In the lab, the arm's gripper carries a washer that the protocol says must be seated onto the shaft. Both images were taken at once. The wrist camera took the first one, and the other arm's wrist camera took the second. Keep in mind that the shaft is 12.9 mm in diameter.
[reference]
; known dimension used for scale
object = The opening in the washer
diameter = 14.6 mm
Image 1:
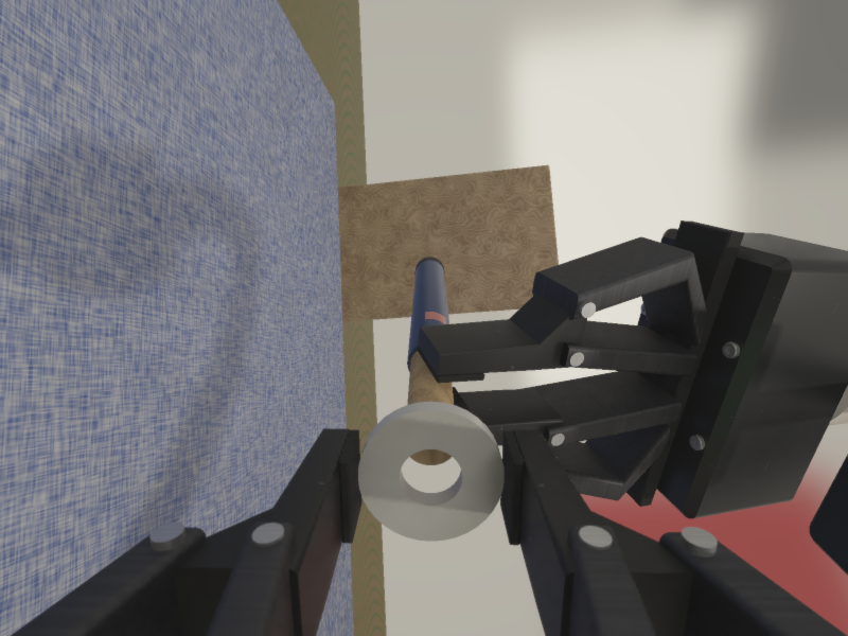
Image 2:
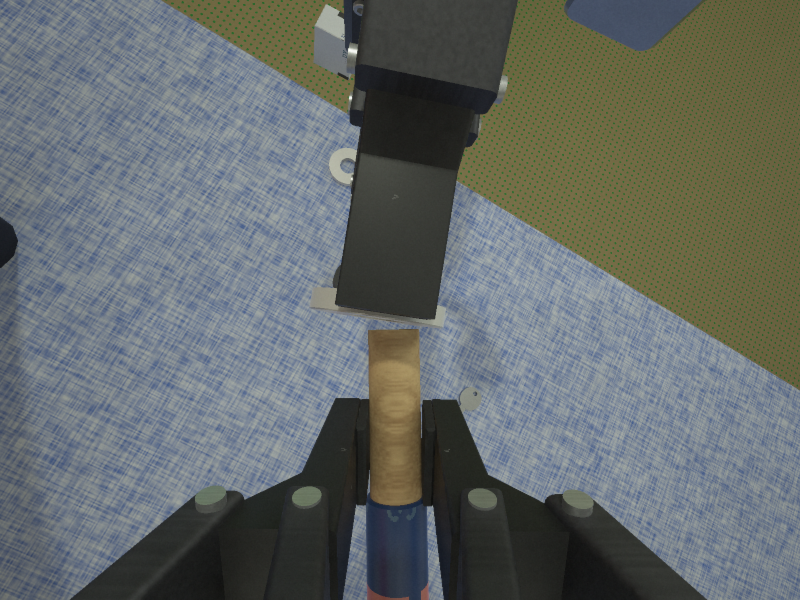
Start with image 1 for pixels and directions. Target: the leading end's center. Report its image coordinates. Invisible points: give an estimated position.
(431, 466)
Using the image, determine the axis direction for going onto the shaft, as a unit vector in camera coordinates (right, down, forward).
[0.01, -0.38, 0.92]
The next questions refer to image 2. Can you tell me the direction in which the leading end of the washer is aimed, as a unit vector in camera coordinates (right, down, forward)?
[-0.15, 0.99, -0.07]
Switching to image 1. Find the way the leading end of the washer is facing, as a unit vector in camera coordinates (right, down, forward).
[0.02, -0.23, 0.97]
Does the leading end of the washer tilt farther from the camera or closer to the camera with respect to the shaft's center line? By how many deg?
10° farther
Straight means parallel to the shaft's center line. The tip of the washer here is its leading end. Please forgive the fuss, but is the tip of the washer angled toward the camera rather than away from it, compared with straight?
No
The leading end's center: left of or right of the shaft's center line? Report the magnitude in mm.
0.0 mm
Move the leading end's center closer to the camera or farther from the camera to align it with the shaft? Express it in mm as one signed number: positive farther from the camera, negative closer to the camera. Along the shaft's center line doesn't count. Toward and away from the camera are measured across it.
-4.3
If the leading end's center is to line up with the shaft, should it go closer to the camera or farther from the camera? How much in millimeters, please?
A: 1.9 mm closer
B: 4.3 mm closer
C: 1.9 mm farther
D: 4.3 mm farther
B
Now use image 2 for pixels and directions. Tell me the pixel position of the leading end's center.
(376, 318)
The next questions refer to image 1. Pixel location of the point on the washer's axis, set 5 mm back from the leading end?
(430, 477)
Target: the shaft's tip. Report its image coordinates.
(430, 444)
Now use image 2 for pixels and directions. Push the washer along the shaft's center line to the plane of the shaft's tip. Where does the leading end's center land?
(376, 330)
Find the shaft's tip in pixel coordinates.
(393, 329)
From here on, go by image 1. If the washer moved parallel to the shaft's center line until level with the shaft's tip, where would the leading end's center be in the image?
(430, 458)
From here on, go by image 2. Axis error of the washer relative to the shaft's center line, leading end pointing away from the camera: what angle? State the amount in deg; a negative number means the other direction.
-1
